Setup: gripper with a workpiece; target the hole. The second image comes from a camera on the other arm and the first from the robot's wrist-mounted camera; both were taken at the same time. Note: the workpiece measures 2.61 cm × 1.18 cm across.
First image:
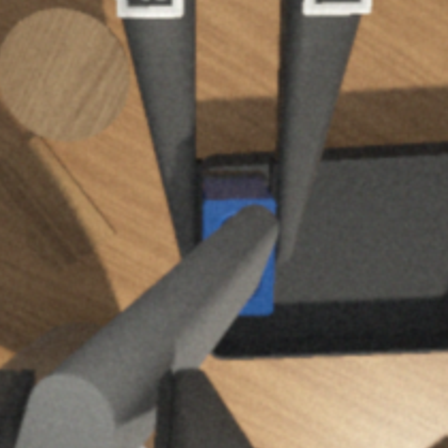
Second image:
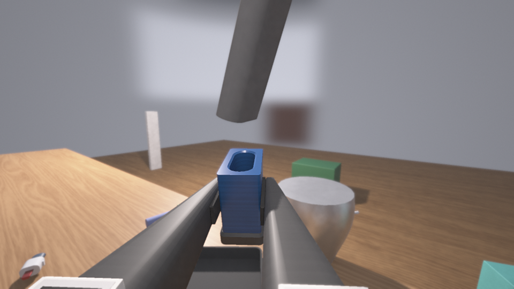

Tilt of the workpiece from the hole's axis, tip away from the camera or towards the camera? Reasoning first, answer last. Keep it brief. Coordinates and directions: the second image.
If it were straight, the workpiece would be seen about 80° from end-on
It's seen about 77° from end-on
Its back end leans 80 - 77 = 3° towards the camera, so its tip points away from the camera
Final answer: away

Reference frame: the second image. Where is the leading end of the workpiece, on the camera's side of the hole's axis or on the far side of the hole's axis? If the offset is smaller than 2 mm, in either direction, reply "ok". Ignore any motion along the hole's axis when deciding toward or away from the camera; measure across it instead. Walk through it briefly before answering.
The second image: tip at (238, 116), hole at (243, 159)
The first image: tip at (245, 252), hole at (239, 258)
Let g be the gap along the axis, d the offset away from the second image's camera, and s the offset to the right in the second image
s ≈ -1.3 mm
In the second image it looks 19.5 mm out along the axis: 0.92 g + 0.4 d = 19.5
In the first image it looks -1.1 mm out along the axis: 0.29 g + 0.95 d - 0.08 s = -1.1
Solving: g = 25.1 mm, d = -8.9 mm
Final answer: camera's side

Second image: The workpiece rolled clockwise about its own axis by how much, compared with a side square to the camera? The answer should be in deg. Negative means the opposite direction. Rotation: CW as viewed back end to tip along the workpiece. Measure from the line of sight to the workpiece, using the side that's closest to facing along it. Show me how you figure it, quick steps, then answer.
Across its tip, its midline runs from (227, 112) to (249, 121)
Square to the camera, that would run from (225, 112) to (251, 120)
So it's rolled about 25° clockwise
Final answer: 25

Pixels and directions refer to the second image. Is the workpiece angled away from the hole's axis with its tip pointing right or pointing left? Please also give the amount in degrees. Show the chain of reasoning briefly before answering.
Tip at (238, 116)
30 mm back along its center line: (257, 44)
If it were straight, that would be at (234, 40)
The difference has a component of 22.5 px right
At about 2.54 px/mm, that's 22.5 / 2.54 = 8.9 mm
Its back end leans asin(8.9 / 30) = 17° that way, so its tip points left
Final answer: left, 17°

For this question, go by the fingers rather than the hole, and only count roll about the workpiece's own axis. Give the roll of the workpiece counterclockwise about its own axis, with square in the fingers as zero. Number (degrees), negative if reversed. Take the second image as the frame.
-19

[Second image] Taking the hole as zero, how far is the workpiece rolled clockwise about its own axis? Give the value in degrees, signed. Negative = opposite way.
19

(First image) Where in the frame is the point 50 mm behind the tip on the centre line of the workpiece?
(186, 318)

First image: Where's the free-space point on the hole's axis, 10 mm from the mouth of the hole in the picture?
(241, 268)

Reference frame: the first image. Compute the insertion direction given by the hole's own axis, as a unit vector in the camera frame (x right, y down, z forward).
[0.03, -0.29, 0.96]

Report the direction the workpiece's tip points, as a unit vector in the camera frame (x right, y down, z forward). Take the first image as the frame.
[0.33, -0.28, 0.90]

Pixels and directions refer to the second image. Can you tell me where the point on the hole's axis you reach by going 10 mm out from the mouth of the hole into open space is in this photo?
(242, 142)

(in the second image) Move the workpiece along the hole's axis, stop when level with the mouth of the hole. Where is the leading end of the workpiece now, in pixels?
(241, 166)

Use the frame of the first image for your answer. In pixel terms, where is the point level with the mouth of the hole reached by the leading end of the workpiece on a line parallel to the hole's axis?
(239, 228)

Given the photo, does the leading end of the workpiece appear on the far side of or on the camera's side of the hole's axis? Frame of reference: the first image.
camera's side
